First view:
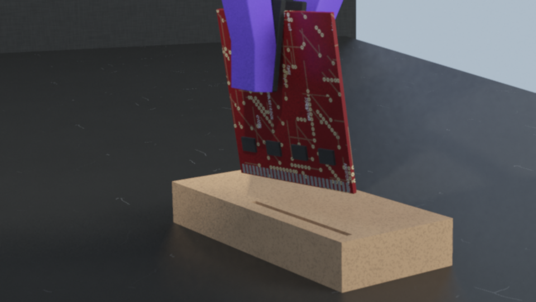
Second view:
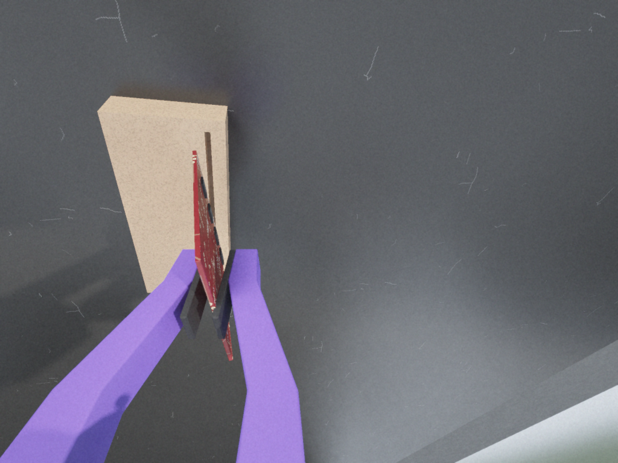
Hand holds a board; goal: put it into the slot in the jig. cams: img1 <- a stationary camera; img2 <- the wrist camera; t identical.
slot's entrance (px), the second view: x=211, y=189
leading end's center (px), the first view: x=296, y=182
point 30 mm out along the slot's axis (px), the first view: x=297, y=137
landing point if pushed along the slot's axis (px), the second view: x=211, y=191
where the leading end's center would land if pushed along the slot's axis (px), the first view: x=296, y=216
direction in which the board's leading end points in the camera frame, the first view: [0.14, 0.95, 0.27]
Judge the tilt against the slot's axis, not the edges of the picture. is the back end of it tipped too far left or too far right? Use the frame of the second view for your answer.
right
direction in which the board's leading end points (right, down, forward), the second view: [-0.26, -0.66, 0.70]
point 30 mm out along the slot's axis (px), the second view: x=204, y=227
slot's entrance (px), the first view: x=298, y=217
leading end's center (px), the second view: x=208, y=206
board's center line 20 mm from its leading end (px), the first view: x=288, y=130
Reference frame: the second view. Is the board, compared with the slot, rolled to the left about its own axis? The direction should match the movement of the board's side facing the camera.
yes
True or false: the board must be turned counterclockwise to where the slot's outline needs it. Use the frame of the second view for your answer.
False
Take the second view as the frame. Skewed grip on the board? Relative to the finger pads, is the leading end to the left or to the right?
left
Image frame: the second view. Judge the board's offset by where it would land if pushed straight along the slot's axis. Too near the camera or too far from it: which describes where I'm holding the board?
Too far from it.
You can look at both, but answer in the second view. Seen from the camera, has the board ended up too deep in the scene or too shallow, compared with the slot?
Too deep
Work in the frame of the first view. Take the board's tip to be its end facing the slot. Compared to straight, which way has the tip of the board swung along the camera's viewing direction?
Away from the camera
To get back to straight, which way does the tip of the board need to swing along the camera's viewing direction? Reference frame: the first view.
Toward the camera
